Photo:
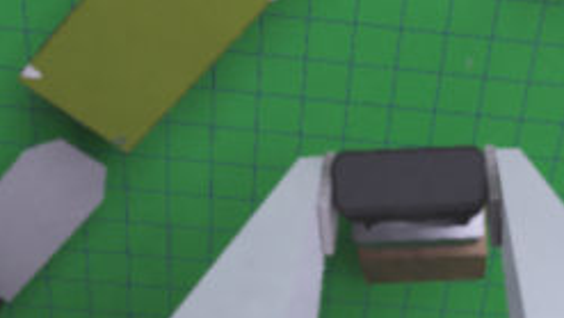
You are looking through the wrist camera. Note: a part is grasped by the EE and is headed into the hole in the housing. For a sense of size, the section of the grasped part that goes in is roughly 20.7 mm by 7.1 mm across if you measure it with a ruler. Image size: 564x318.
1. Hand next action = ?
It's lined up and straight, so push it straight in.

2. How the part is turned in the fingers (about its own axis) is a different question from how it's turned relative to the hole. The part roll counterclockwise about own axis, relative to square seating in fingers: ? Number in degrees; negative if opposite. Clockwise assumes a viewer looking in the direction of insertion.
0
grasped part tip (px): [416, 205]
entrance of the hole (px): [417, 207]
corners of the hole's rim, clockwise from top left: [362, 188], [470, 183], [472, 226], [363, 230]
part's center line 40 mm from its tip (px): [409, 181]
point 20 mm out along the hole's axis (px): [414, 196]
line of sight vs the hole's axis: 6°

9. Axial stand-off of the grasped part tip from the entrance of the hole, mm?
Hard to tell when looking along the axis: roughly 0 to 17 mm. A look from the side would help.
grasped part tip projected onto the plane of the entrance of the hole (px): [417, 207]
